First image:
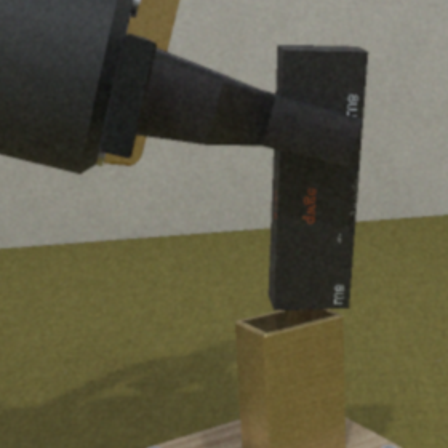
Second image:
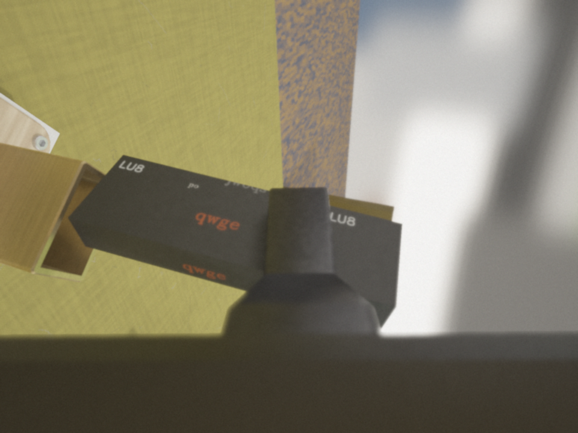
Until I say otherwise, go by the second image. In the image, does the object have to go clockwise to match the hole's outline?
No.
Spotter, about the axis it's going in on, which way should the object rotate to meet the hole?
Counterclockwise
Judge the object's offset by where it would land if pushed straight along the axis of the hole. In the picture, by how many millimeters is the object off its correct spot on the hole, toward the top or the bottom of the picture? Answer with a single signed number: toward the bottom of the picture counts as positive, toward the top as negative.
-6.9 mm
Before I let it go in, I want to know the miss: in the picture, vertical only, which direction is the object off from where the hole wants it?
Up
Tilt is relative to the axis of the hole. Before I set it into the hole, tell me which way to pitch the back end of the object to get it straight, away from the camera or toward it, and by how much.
Toward the camera by 7°
